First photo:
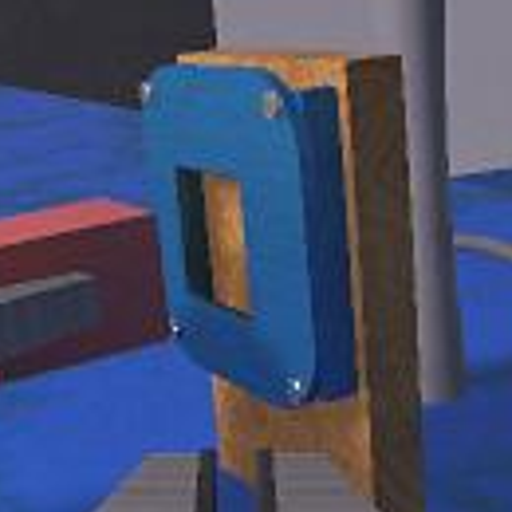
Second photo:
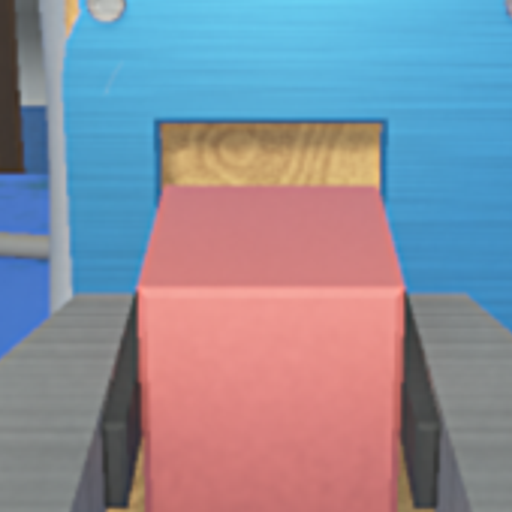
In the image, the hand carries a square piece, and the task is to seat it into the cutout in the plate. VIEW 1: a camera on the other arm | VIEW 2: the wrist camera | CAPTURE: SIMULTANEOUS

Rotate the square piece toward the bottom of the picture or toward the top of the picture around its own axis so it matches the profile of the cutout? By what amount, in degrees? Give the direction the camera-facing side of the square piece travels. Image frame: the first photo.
0 degrees

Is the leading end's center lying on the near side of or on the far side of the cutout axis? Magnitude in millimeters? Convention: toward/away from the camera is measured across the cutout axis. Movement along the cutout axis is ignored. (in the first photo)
far side, 0.3 mm

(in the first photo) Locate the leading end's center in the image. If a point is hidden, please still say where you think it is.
(138, 265)

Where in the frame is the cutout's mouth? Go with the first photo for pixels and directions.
(209, 242)

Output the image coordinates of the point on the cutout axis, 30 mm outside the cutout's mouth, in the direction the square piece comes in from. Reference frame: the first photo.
(55, 276)

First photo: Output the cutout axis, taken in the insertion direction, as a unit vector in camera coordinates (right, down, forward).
[0.87, -0.26, 0.42]

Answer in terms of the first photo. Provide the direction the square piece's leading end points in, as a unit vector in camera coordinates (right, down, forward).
[0.87, -0.26, 0.42]

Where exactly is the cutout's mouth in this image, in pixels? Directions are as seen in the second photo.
(270, 231)

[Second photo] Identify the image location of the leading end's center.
(271, 283)

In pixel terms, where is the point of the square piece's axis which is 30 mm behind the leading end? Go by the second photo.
(271, 396)

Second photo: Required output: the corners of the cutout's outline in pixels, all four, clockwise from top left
(159, 124), (382, 124), (376, 332), (165, 332)

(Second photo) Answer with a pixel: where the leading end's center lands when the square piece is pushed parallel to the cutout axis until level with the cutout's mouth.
(271, 242)

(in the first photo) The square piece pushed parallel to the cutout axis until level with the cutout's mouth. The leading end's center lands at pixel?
(209, 249)

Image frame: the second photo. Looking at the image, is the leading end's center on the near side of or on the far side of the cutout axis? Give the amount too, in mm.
far side, 1.4 mm

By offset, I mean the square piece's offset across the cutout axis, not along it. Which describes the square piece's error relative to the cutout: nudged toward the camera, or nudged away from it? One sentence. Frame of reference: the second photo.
It's nudged away from the camera.
